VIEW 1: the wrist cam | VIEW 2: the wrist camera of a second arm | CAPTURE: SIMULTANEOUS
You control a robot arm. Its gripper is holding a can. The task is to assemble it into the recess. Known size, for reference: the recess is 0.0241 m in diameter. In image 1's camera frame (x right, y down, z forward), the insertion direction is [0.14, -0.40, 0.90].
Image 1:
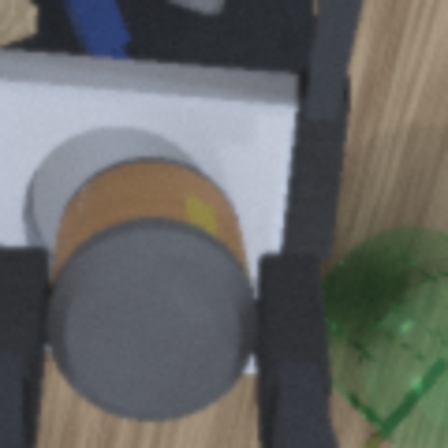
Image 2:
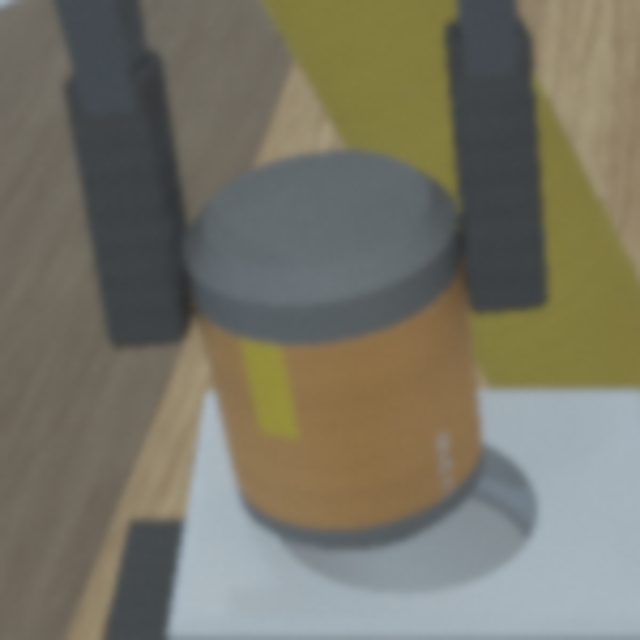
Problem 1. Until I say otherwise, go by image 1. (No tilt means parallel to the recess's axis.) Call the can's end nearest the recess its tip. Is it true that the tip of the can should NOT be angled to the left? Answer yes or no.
yes
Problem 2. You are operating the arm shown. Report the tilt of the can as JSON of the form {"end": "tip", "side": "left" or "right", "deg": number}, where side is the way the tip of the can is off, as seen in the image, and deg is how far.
{"end": "tip", "side": "left", "deg": 6}
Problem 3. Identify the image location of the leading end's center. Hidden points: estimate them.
[148, 239]
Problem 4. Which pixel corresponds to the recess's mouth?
[119, 221]
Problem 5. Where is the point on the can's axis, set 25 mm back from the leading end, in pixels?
[152, 322]
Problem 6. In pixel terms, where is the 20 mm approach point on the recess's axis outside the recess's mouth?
[99, 281]
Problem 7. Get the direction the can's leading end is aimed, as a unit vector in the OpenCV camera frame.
[0.03, -0.41, 0.91]
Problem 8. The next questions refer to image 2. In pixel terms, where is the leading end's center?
[363, 484]
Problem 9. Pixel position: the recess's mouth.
[405, 505]
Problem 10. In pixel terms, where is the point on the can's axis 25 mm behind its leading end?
[322, 244]
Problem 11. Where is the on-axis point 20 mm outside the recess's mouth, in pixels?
[403, 317]
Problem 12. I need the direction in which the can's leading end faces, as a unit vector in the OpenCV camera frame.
[0.11, 0.74, 0.66]
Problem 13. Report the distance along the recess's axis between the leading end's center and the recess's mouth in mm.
1 mm
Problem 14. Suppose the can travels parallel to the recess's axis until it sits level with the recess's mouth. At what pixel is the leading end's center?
[363, 494]
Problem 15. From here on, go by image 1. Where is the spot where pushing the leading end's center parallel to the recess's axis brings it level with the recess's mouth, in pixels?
[149, 236]
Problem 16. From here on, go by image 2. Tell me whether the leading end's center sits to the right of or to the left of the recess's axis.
Left
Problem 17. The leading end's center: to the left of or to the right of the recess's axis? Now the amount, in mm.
Left, 4 mm
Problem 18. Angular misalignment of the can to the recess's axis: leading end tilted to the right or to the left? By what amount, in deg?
Right, 6°
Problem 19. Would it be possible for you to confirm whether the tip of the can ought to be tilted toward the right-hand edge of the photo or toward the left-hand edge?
It ought to be tilted toward the left-hand edge.
